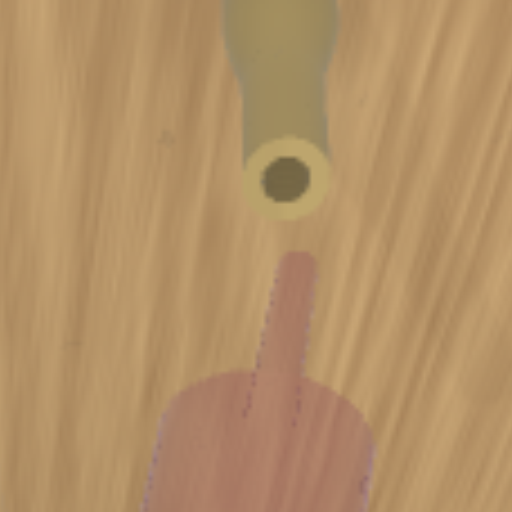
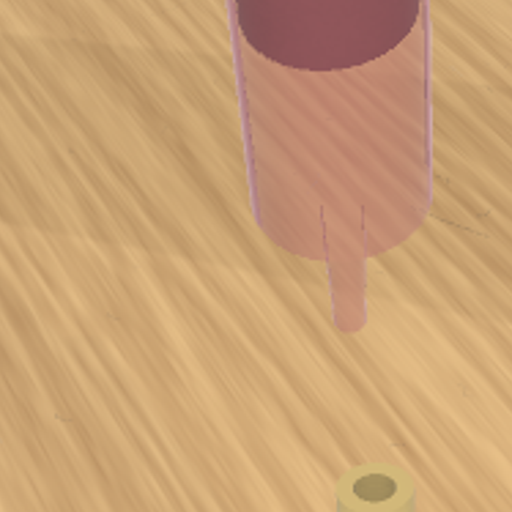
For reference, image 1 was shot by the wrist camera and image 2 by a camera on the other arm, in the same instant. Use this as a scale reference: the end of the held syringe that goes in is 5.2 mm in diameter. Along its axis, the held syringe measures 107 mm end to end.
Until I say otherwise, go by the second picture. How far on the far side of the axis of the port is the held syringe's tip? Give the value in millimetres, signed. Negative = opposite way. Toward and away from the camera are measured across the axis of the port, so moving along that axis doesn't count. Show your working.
The second picture: tip at (350, 320), port at (374, 487)
The first picture: tip at (297, 265), port at (286, 180)
Let g be the gap along the axis, d the offset away from the second picture's camera, and s the offset to the right in the second picture
s ≈ -1.9 mm
In the second picture it looks 21.5 mm out along the axis: 0.76 g + 0.65 d = 21.5
In the first picture it looks 8.5 mm out along the axis: 0.49 g - 0.69 d + 0.53 s = 8.5
Solving: g = 24.9 mm, d = 3.9 mm
Answer: +3.9
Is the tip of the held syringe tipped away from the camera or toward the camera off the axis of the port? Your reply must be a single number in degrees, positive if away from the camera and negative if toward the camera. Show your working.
If it were straight, the held syringe would be seen about 54° from end-on
It's seen about 39° from end-on
Its rear end leans 54 - 39 = 15° toward the camera, so its tip points away from the camera
Answer: +15
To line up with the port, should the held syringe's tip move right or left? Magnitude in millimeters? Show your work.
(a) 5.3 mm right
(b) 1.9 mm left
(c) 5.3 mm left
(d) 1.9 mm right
Tip at (350, 320), port at (374, 487)
Gap along the axis ≈ 25.1 mm
Pushed straight in, it lands at (359, 469)
Its miss has a component of 14.1 px left
Scale that way ≈ 7.5 px/mm
Offset = 14.1 / 7.5 = 1.9 mm
Answer: d
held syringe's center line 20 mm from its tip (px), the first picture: (271, 412)
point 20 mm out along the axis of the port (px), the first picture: (289, 275)
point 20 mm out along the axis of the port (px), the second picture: (367, 369)
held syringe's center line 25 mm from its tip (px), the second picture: (340, 187)
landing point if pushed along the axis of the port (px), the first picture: (292, 144)
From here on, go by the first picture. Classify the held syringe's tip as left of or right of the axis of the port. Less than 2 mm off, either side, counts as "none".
none
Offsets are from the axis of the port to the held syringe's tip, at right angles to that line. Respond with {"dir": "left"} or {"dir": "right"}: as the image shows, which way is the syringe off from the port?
{"dir": "right"}
